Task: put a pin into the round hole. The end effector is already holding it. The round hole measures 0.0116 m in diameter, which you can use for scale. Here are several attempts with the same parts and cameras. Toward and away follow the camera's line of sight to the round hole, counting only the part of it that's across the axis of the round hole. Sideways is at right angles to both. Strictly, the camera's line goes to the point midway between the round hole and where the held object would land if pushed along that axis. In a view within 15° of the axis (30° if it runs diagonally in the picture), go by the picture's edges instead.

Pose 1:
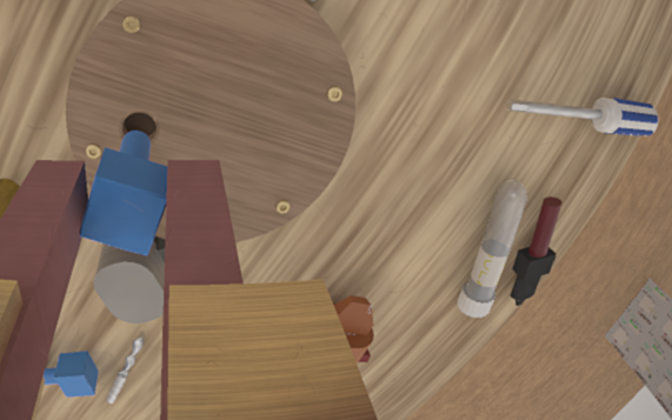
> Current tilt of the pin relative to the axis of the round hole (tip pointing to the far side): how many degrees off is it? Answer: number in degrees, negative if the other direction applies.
0
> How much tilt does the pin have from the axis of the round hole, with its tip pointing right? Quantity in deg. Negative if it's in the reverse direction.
0
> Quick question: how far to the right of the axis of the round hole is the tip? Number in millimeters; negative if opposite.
0.0
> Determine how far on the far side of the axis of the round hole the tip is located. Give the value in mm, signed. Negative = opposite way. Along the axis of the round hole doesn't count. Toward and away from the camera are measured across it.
0.0
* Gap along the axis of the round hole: 11.1 mm

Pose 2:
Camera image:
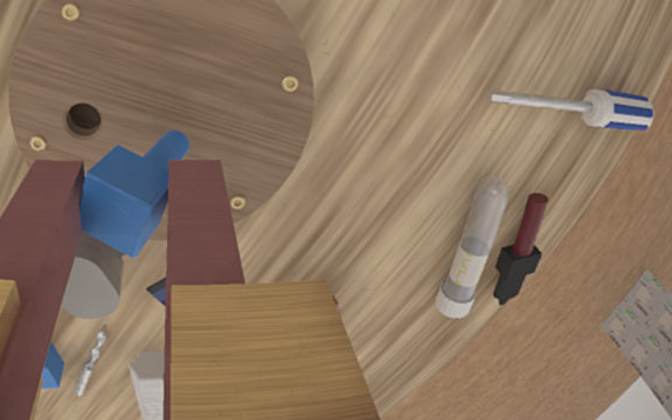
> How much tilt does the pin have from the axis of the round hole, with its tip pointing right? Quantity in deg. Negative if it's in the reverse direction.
20
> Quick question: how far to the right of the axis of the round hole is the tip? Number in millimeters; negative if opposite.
30.2
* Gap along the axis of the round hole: 7.1 mm

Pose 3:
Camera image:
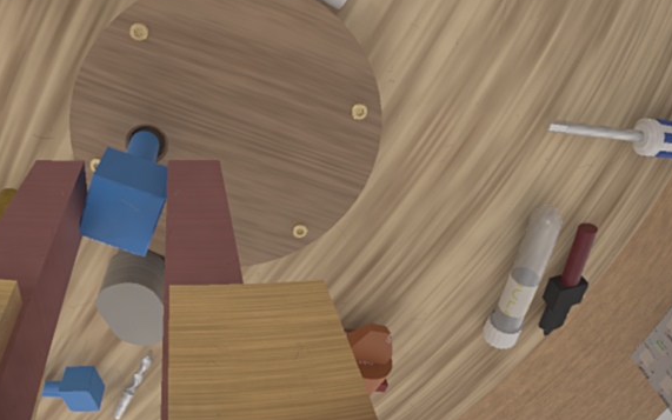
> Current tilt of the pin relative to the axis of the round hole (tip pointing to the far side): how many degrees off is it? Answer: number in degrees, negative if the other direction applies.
0
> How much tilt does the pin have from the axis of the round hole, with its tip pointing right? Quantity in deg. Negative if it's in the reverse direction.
0
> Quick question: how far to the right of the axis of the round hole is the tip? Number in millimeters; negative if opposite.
-0.5
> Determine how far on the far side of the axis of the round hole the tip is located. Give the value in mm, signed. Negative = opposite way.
-0.2
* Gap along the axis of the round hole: 0.2 mm

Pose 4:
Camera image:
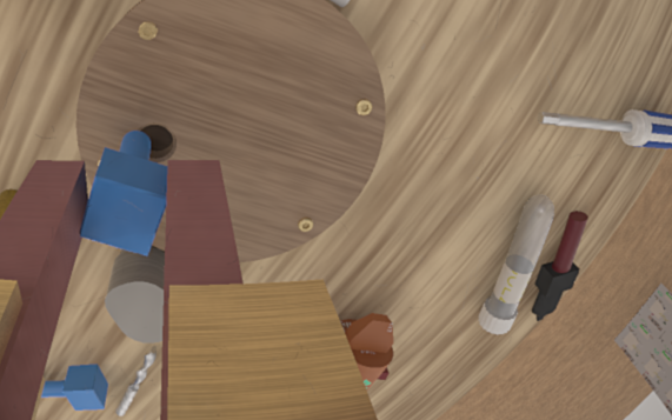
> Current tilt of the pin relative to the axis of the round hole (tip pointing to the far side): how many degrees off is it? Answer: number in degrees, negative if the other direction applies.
1
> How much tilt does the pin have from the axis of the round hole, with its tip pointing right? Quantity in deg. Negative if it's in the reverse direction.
-1
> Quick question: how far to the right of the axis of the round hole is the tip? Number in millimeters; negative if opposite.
-5.6
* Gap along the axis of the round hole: 0.3 mm

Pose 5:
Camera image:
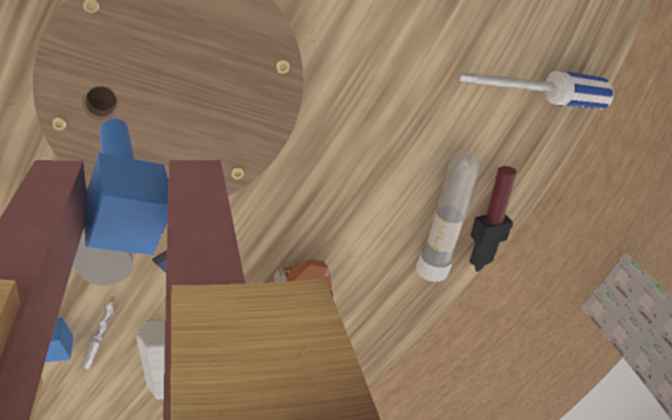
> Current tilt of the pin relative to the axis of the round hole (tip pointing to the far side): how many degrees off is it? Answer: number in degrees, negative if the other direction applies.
-5
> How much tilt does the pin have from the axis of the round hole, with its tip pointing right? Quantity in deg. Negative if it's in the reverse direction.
-9
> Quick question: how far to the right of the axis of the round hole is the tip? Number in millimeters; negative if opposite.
6.1
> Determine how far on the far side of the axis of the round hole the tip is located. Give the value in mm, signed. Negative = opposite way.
-2.7
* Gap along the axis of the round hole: 26.2 mm

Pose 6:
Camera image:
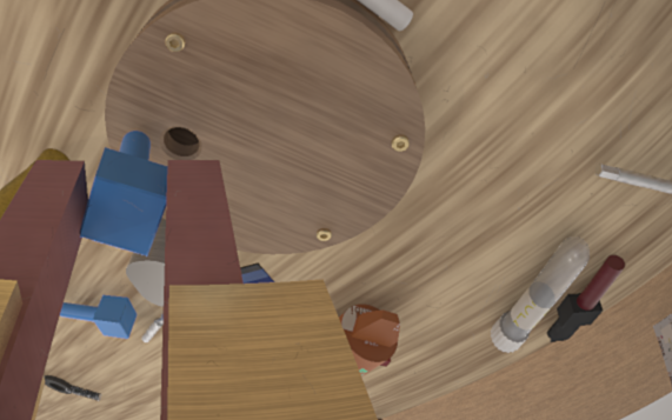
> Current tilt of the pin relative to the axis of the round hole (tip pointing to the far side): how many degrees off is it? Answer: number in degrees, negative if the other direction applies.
20
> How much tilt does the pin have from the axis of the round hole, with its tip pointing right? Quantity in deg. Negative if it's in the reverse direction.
-7
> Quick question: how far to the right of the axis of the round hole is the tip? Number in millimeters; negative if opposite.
-12.6
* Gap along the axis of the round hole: 3.1 mm

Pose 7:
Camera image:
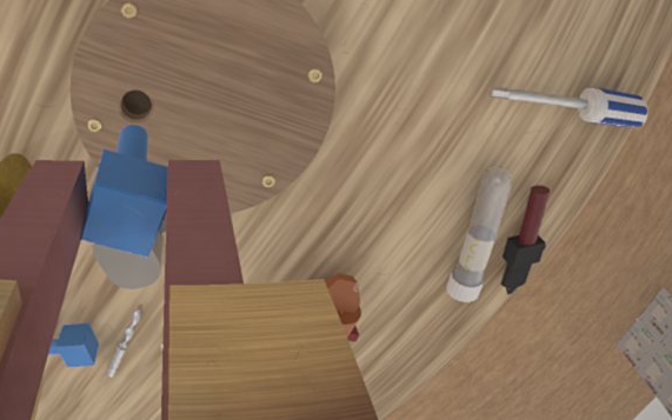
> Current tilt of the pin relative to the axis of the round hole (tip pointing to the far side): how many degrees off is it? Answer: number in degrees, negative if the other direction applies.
-3
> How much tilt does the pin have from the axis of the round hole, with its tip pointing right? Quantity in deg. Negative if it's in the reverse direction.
-5
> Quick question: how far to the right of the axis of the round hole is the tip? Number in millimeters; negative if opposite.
2.9
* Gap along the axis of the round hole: 29.7 mm

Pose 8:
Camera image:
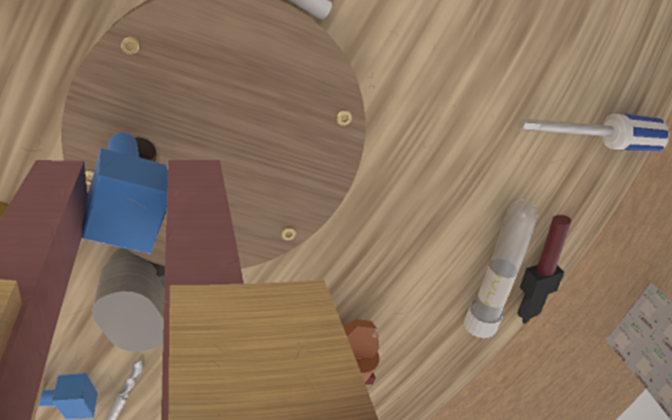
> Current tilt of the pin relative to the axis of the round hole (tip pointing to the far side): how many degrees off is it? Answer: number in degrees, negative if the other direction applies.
2
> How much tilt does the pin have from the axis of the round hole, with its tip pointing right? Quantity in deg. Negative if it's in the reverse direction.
-6
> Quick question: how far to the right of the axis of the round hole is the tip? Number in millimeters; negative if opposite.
-5.6
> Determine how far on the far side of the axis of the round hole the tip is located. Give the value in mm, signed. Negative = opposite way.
-2.9
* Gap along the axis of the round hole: 1.2 mm
